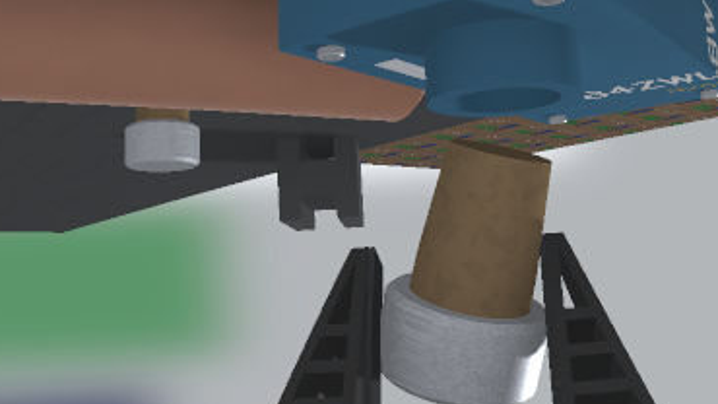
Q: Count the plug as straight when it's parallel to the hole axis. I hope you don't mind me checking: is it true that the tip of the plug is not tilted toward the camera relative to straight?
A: No

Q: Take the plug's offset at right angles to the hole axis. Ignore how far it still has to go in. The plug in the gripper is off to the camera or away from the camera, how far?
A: To the camera, 13.4 mm.

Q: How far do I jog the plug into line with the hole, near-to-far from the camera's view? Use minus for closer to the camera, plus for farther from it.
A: +13.4 mm

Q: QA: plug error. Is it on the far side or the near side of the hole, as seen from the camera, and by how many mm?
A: Near side, 13.4 mm

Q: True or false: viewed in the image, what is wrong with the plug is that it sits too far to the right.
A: False

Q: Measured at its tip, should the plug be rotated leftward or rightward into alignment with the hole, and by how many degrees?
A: Leftward, 16°

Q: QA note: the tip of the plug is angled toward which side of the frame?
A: Right

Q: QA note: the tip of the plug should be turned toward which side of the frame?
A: Left
